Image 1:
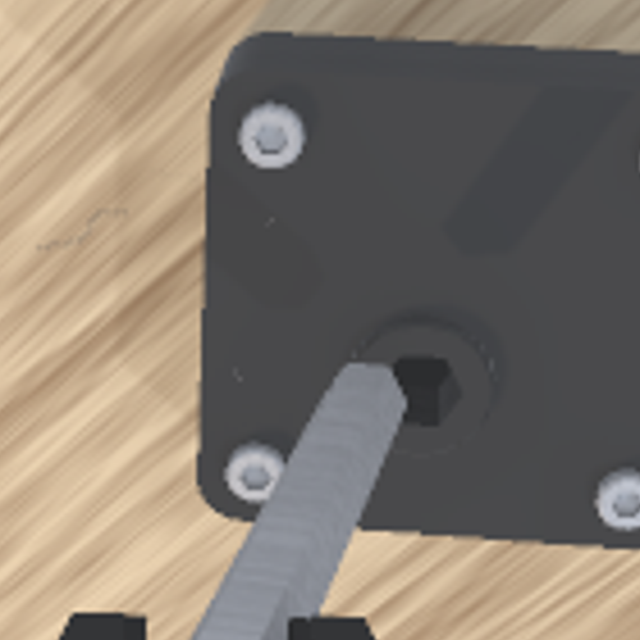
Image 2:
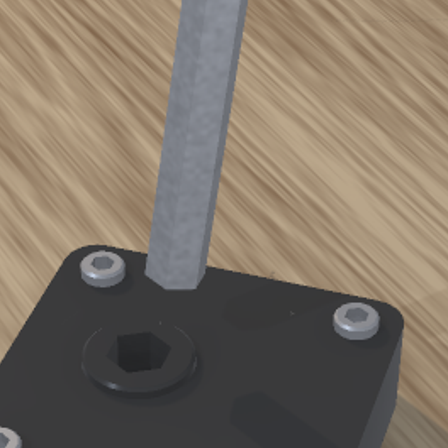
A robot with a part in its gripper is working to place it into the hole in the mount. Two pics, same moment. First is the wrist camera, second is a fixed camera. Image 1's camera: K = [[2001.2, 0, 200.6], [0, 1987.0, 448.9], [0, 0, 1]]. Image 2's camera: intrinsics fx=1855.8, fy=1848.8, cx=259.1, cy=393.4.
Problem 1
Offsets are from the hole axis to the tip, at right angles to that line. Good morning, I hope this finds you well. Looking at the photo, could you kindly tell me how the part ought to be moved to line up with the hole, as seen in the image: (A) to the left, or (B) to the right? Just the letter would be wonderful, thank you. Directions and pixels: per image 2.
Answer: A
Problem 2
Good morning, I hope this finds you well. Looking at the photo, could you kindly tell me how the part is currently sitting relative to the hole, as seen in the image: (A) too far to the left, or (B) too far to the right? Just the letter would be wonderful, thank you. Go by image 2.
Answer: B
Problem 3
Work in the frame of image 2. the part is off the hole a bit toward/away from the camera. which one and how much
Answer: away, 3.4 mm
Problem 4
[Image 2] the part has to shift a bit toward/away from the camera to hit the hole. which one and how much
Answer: toward, 3.4 mm
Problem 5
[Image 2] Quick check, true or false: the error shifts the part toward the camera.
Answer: False
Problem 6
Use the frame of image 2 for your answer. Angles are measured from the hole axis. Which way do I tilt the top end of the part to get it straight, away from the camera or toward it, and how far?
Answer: Toward the camera, 5.2 degrees
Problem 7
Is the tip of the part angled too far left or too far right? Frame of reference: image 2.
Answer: Too far left
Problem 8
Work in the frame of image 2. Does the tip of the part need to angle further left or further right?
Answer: Further right
